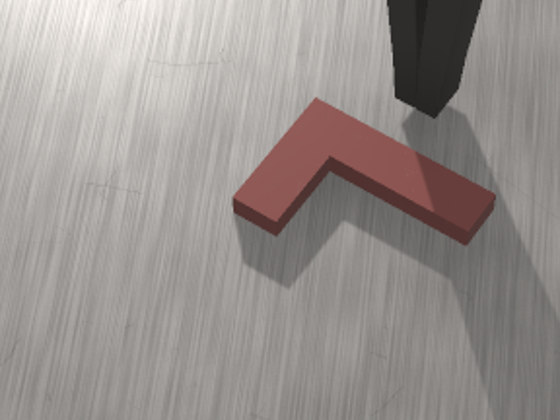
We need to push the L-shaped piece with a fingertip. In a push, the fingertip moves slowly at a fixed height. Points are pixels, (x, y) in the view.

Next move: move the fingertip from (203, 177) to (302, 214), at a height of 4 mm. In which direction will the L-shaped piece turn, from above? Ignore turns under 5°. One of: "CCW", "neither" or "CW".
CCW
